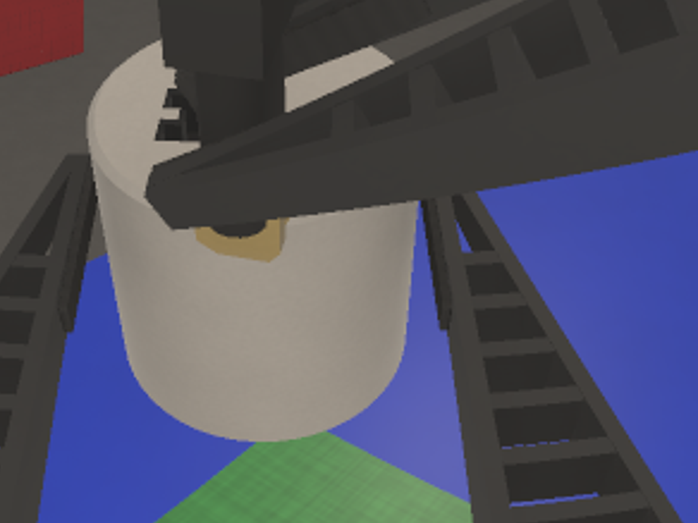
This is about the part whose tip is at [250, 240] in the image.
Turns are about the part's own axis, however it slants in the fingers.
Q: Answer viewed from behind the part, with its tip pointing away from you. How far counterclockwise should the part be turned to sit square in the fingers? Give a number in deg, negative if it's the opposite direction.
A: 10
